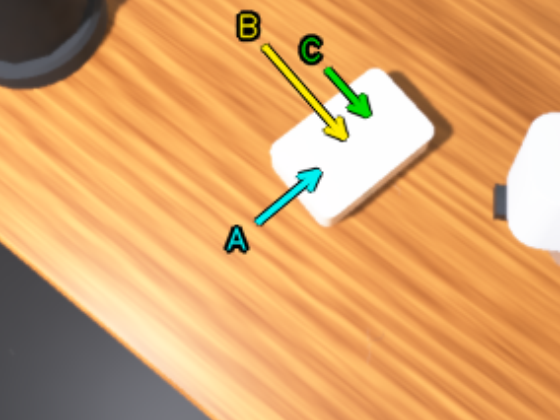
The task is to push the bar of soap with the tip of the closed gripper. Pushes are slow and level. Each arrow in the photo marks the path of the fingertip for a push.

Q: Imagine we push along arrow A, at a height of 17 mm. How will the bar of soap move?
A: It slides along with almost no turn.
